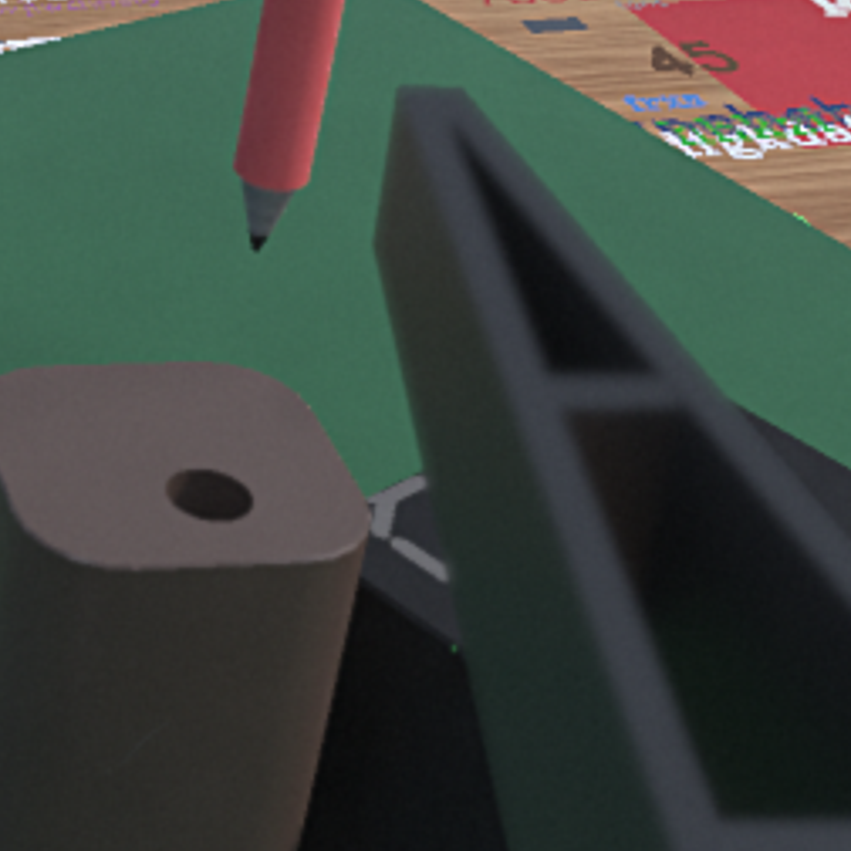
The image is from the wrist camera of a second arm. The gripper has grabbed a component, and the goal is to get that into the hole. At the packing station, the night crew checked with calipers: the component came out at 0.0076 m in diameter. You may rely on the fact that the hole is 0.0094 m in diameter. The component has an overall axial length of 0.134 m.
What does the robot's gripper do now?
It's lined up and straight, so slide it straight in.
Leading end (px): (255, 250)
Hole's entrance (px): (209, 495)
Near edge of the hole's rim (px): (204, 520)
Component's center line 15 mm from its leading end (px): (280, 121)
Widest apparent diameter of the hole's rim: 89 px
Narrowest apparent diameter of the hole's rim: 50 px
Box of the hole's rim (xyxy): [165, 468, 253, 521]
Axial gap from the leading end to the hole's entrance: 0.031 m
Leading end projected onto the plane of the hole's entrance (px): (209, 495)
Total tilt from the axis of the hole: 0°
